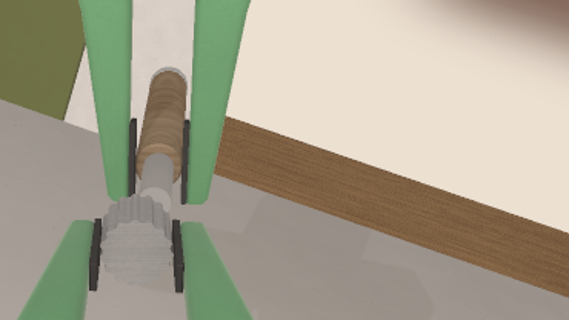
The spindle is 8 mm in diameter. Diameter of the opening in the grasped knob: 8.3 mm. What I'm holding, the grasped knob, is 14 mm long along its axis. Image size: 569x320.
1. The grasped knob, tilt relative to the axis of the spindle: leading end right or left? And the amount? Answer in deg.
Left, 4°

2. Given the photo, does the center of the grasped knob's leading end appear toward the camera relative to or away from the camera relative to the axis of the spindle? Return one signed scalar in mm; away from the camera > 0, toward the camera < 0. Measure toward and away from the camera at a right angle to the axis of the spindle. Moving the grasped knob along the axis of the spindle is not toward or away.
0

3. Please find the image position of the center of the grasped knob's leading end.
[136, 225]

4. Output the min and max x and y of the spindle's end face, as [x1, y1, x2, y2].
[137, 187, 171, 217]

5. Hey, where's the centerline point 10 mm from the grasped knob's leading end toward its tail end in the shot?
[136, 245]

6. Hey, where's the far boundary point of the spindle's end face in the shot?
[152, 217]

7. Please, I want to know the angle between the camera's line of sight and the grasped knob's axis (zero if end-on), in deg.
25°

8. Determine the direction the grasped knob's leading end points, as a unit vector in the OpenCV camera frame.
[0.06, -0.41, 0.91]

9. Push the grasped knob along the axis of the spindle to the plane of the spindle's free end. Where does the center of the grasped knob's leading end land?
[140, 202]

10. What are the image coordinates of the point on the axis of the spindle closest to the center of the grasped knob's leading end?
[151, 225]
